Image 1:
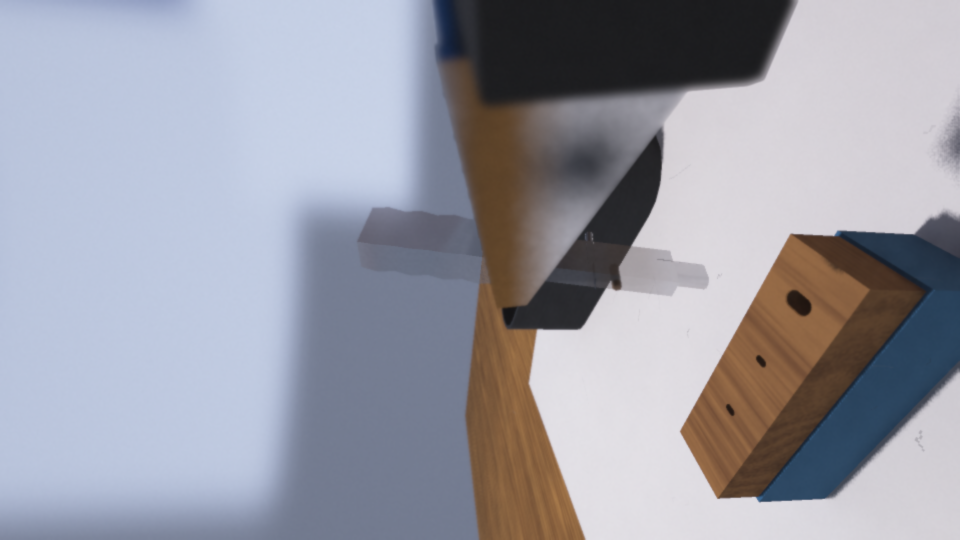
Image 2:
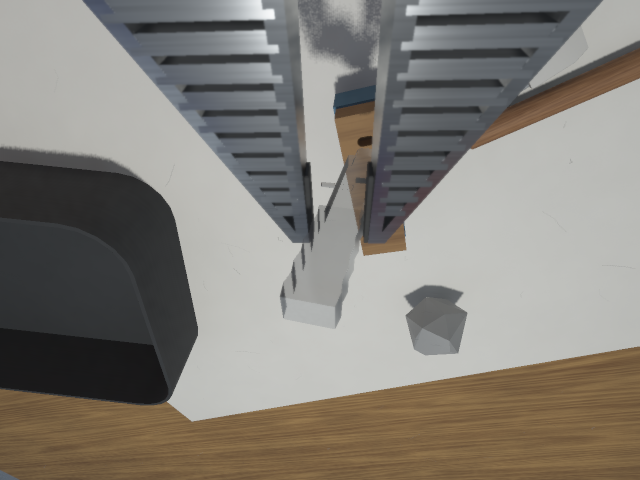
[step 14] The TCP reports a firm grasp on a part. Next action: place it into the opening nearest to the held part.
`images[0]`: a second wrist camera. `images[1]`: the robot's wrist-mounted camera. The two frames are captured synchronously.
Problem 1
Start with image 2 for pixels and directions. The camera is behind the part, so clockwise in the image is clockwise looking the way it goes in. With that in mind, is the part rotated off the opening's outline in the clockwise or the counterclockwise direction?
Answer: It's rotated off in the clockwise direction.
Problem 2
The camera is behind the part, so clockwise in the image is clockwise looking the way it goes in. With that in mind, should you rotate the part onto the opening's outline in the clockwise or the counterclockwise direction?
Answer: Rotate it in the counterclockwise direction.
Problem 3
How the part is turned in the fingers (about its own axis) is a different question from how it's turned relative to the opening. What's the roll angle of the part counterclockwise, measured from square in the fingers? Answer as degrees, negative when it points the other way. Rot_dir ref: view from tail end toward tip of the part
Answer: 0
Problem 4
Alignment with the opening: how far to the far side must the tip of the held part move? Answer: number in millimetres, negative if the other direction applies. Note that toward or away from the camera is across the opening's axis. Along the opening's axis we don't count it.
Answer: +6.5
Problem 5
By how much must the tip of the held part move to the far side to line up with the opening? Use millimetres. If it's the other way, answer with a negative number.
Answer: +6.5
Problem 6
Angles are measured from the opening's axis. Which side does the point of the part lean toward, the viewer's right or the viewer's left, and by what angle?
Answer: The viewer's right, 11°
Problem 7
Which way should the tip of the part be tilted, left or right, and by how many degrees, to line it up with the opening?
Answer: Left, 11 degrees
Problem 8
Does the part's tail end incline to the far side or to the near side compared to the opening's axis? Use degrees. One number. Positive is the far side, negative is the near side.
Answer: +2
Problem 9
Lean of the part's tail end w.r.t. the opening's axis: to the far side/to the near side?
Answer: far side
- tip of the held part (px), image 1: (703, 276)
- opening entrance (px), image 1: (798, 302)
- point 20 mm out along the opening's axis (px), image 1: (719, 300)
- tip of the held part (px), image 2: (365, 152)
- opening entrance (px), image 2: (365, 141)
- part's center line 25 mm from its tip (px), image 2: (352, 189)
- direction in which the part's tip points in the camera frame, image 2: [0.26, -0.63, 0.73]
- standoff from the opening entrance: 27.0 mm
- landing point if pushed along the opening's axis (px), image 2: (364, 126)
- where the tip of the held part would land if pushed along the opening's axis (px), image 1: (813, 280)
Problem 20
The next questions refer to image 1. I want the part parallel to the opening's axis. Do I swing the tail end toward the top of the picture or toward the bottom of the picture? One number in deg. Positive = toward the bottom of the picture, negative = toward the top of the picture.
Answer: +5
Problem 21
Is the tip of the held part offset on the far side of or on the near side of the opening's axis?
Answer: near side
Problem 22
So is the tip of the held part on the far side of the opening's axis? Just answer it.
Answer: no
